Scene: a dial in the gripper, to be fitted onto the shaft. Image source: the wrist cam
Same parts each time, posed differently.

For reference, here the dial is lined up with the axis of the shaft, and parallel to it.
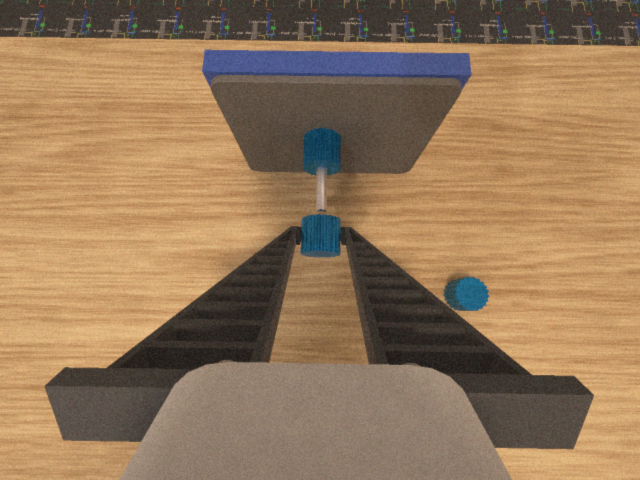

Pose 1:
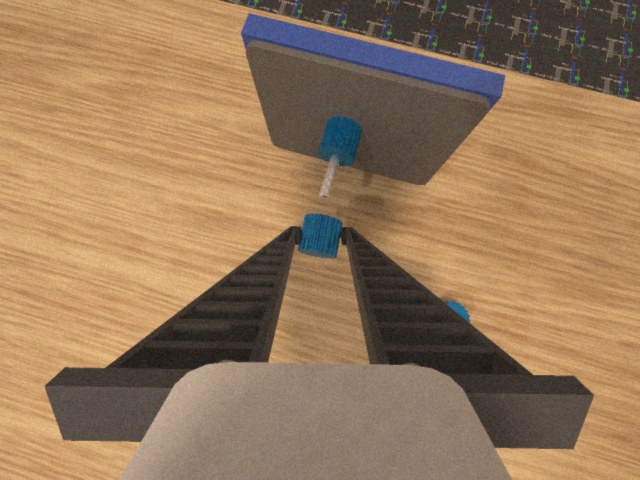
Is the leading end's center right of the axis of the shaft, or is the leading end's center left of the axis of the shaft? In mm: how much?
4 mm right

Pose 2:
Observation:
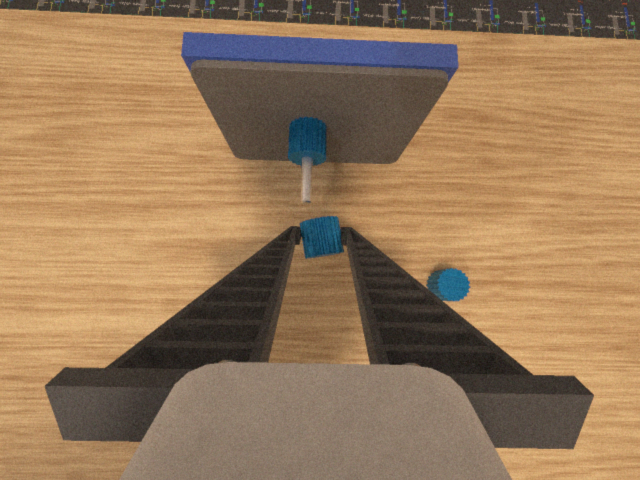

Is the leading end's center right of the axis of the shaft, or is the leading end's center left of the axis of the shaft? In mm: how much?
7 mm right

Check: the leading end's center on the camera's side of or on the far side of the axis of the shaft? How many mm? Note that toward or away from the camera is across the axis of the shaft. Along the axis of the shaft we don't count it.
1 mm to the far side

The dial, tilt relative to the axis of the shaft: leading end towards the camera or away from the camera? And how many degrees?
3° towards

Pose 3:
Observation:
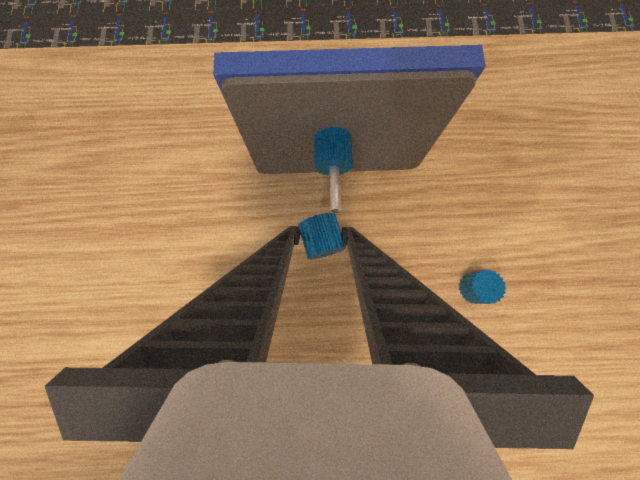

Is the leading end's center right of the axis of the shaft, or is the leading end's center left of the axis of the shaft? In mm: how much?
11 mm left

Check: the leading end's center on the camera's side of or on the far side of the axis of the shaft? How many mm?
1 mm to the far side

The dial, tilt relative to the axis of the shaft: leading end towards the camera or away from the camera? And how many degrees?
1° towards

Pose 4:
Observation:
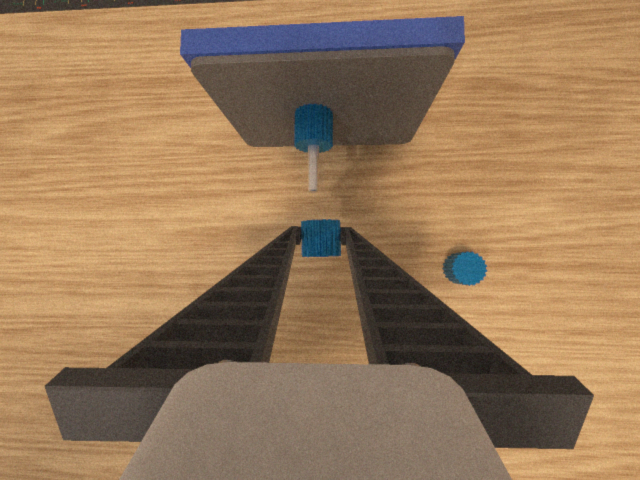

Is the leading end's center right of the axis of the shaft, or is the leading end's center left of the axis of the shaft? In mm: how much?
4 mm right

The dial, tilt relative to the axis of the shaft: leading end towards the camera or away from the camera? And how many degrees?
3° towards

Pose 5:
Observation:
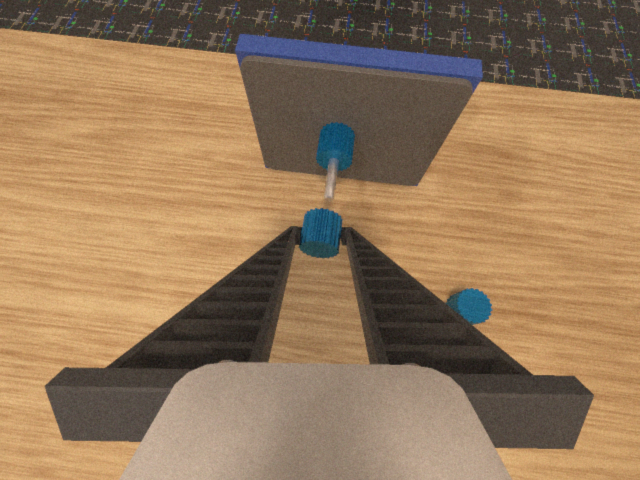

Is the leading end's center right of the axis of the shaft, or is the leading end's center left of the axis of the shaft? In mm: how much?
2 mm left

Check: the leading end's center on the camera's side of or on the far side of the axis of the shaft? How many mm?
2 mm to the far side

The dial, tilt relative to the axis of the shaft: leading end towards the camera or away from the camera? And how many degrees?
6° away

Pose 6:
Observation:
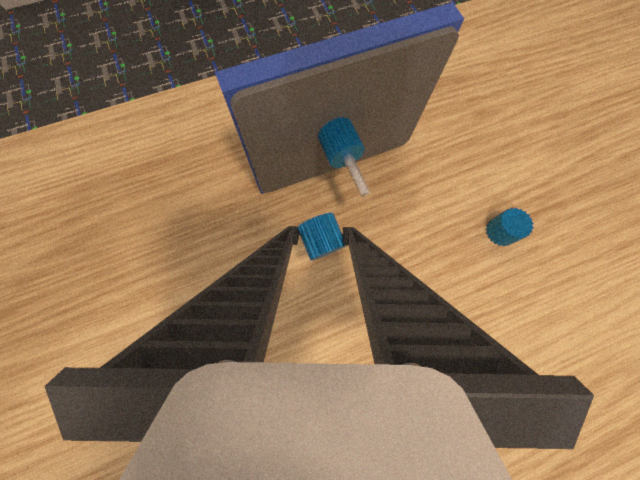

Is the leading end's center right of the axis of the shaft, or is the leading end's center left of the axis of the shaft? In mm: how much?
32 mm left

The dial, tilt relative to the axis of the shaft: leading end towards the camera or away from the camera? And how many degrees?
8° towards

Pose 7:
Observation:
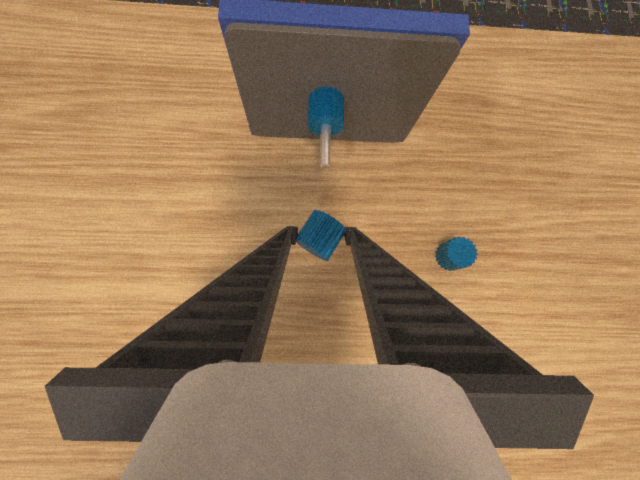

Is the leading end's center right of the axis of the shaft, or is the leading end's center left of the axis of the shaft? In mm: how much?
3 mm right

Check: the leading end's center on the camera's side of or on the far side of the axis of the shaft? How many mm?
2 mm to the camera's side

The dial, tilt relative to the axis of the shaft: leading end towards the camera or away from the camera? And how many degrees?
1° away
